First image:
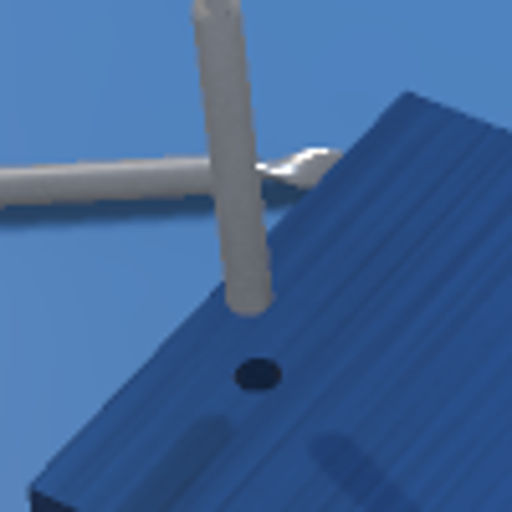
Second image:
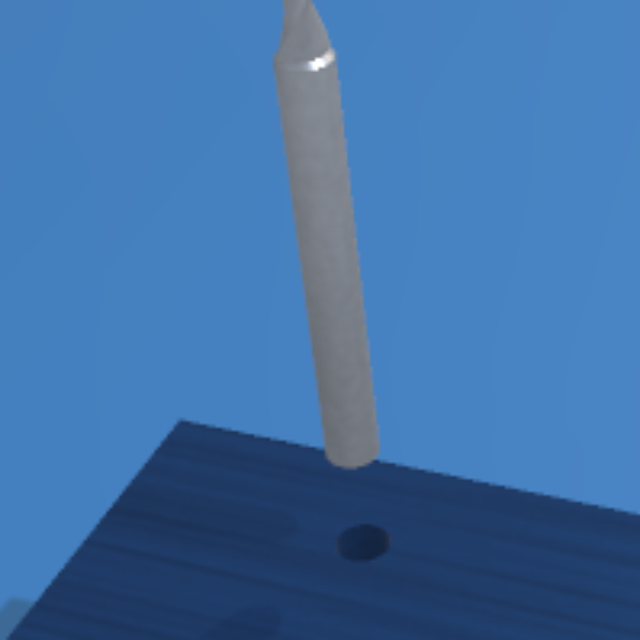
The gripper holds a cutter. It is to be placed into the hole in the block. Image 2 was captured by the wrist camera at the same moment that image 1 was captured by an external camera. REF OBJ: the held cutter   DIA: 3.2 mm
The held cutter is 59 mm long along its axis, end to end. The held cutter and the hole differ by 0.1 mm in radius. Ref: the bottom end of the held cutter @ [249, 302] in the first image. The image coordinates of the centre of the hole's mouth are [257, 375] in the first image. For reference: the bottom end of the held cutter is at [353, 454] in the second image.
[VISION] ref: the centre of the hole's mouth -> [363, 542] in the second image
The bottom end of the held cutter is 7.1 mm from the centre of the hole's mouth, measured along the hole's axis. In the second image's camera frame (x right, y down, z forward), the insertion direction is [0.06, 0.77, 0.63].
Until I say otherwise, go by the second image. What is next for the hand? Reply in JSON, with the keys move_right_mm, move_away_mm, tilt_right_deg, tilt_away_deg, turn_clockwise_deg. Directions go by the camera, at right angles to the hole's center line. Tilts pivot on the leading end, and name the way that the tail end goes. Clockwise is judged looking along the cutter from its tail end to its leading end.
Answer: {"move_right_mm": -0.1, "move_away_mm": 0.0, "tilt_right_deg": 0, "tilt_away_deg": 0, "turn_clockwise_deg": 0}
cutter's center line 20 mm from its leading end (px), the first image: [224, 83]
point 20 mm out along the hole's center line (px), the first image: [233, 164]
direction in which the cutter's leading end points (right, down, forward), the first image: [0.08, 0.70, 0.71]
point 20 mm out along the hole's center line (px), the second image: [328, 274]
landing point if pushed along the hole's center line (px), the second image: [364, 543]
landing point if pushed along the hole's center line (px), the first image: [258, 374]
